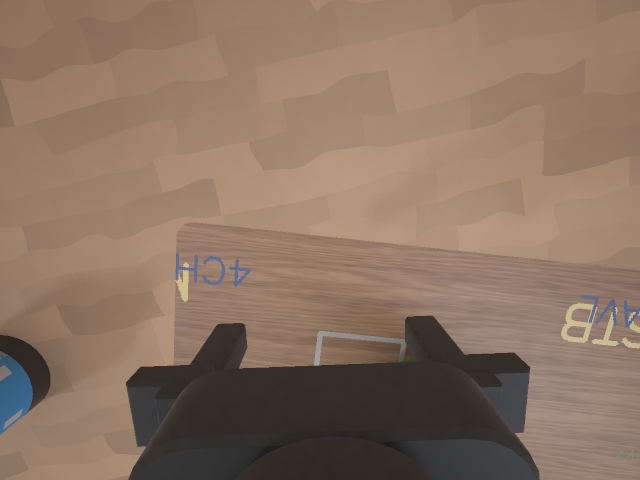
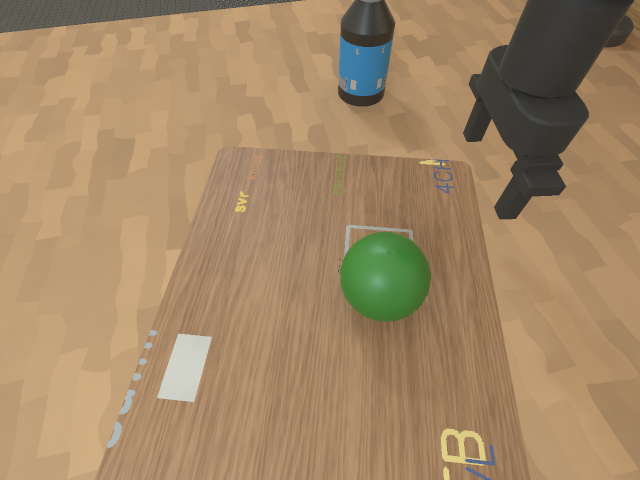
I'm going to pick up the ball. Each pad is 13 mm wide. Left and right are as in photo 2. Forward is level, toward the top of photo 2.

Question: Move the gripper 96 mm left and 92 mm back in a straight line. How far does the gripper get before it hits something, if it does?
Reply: All the way
